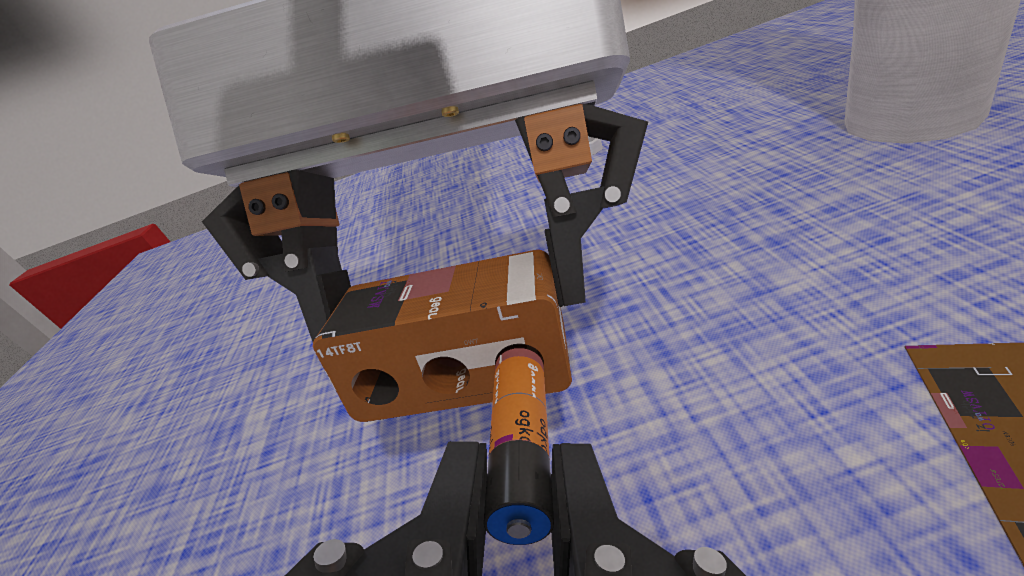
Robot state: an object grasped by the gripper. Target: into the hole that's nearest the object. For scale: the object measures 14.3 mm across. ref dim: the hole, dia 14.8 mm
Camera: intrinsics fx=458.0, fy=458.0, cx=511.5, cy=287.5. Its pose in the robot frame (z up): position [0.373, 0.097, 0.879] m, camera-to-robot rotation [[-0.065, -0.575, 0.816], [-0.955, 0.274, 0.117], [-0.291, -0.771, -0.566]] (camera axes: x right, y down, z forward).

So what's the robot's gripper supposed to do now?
It's lined up and straight, so slide it straight in.

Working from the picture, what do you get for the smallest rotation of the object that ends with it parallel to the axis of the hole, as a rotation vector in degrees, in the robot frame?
[0, 0, 0]

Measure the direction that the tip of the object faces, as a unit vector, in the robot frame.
[0.99, -0.05, -0.12]

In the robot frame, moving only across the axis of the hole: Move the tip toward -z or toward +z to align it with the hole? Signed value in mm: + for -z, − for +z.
0

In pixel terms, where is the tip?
(519, 366)

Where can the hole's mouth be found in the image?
(519, 363)

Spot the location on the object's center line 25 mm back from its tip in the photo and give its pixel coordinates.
(519, 431)

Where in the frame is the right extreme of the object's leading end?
(543, 367)

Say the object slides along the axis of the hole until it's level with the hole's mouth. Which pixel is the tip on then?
(519, 362)
